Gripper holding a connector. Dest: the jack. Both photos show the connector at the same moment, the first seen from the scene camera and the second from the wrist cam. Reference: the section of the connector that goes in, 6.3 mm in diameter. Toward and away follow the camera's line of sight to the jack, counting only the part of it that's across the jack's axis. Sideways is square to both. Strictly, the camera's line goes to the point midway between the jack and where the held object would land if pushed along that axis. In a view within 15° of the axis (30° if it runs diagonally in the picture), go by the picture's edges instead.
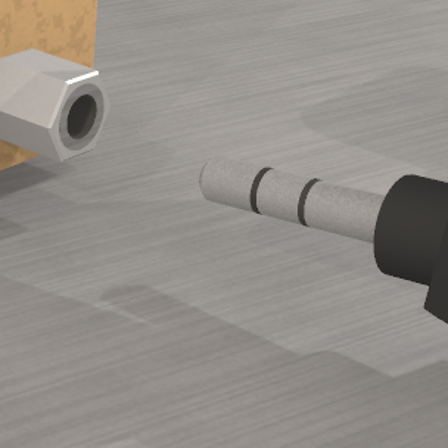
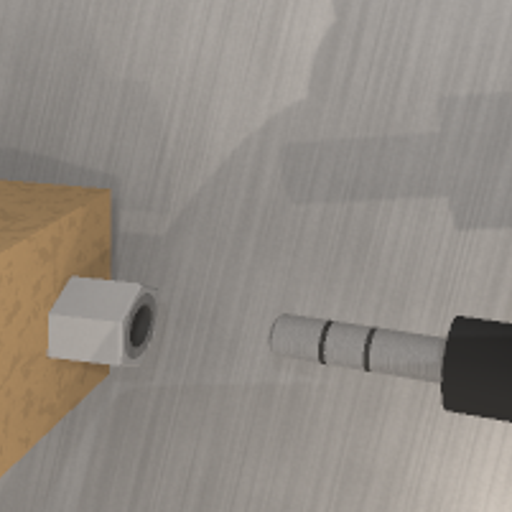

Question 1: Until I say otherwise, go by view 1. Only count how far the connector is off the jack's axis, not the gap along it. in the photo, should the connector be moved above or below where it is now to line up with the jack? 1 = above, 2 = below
1

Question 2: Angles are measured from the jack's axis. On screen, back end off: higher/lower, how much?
Higher, 5°

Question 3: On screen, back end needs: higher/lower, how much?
Lower, 5°

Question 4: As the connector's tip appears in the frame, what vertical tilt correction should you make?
Tip tilted up

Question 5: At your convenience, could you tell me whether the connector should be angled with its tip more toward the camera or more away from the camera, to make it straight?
Toward

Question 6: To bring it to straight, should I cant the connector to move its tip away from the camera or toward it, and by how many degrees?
Tip toward the camera, 2°

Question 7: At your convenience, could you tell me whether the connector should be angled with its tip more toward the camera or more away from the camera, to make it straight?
Toward

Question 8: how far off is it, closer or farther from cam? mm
farther, 1 mm
